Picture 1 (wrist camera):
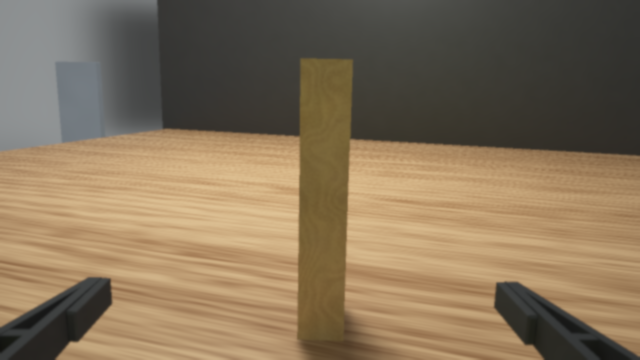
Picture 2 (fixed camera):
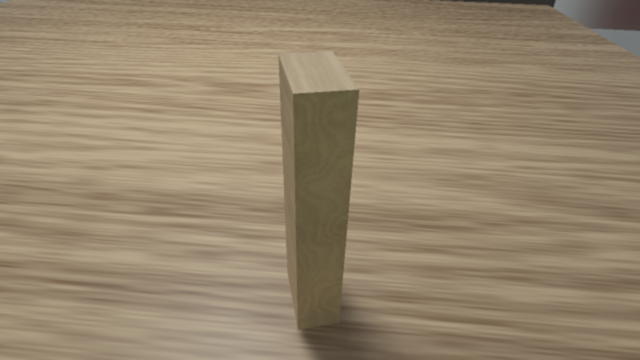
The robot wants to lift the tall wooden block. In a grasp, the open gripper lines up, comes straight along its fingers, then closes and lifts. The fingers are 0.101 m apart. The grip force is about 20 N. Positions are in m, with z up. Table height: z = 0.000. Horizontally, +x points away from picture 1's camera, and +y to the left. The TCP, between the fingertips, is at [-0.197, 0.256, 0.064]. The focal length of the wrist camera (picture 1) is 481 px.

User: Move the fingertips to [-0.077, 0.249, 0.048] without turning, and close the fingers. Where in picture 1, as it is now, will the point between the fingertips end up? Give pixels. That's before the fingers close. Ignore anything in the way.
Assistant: [324, 222]

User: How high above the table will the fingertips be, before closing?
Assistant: 0.048 m

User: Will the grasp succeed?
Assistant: Yes.
